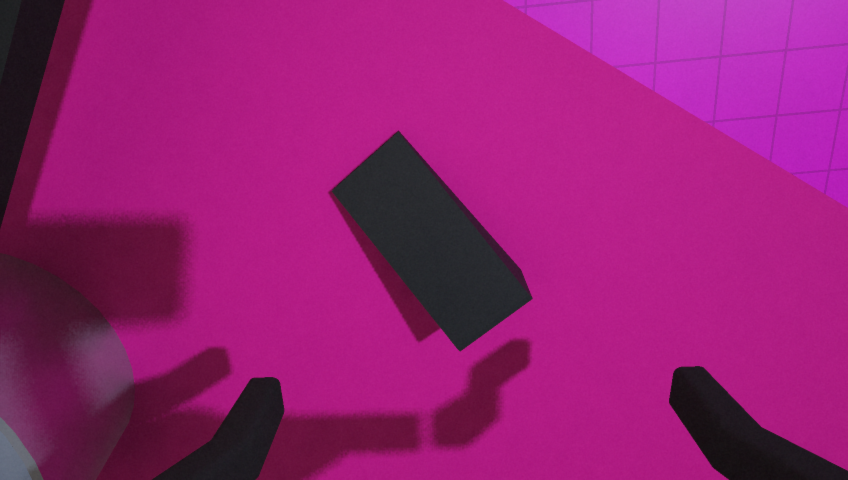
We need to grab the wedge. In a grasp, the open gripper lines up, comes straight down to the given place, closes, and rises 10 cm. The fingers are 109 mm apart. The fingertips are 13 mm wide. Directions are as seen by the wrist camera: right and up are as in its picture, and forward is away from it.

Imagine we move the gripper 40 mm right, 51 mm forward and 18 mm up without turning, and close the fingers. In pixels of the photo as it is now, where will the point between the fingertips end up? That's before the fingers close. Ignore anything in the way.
[568, 306]

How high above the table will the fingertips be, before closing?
5 mm

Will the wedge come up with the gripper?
No

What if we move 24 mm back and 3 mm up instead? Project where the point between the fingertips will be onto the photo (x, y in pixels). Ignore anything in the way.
[485, 407]

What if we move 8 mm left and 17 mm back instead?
[447, 411]
